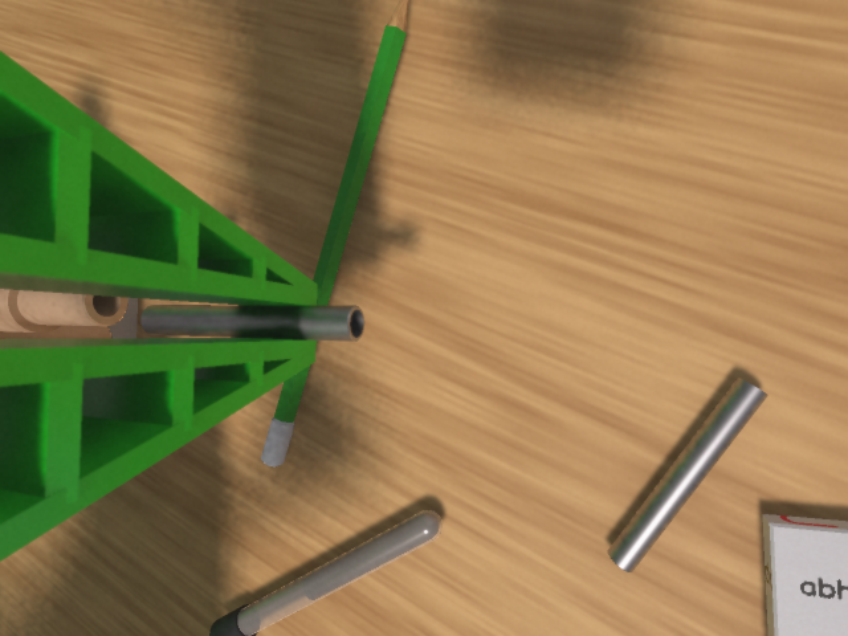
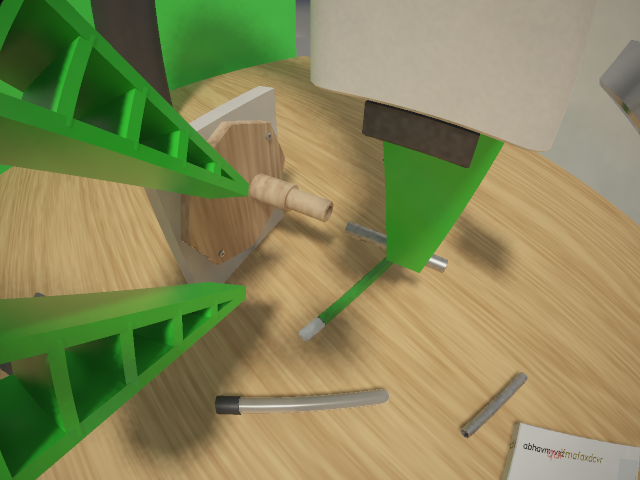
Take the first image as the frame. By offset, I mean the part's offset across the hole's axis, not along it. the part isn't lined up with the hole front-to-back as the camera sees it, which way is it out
back, away from the camera

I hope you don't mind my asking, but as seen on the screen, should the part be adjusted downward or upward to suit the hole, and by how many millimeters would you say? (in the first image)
Upward, 4 mm

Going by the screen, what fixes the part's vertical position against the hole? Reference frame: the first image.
Bring it higher
